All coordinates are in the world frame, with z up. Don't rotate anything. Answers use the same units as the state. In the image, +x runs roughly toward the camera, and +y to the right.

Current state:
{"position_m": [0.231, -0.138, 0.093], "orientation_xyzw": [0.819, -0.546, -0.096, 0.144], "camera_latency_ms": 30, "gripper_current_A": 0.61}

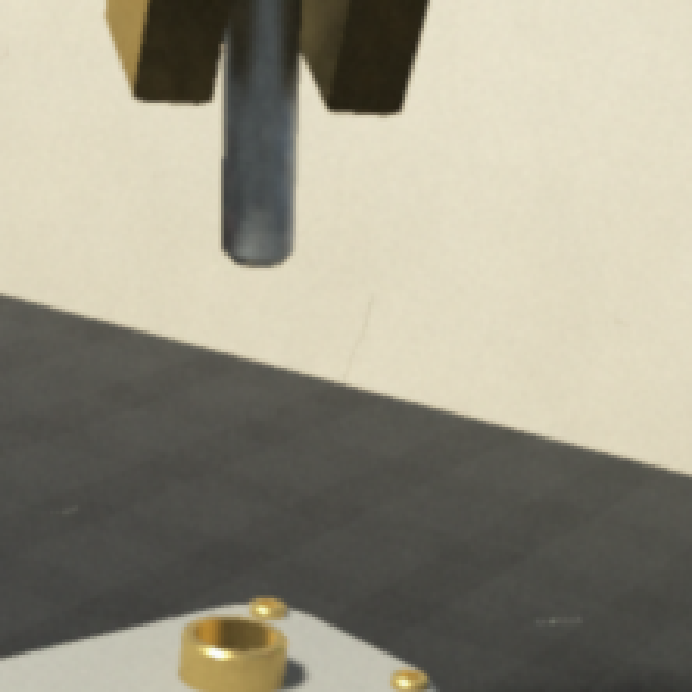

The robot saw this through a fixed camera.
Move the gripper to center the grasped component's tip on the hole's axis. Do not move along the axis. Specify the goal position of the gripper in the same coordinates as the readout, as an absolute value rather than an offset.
[0.233, -0.136, 0.093]

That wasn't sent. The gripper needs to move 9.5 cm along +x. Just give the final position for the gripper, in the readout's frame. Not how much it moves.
[0.326, -0.138, 0.093]
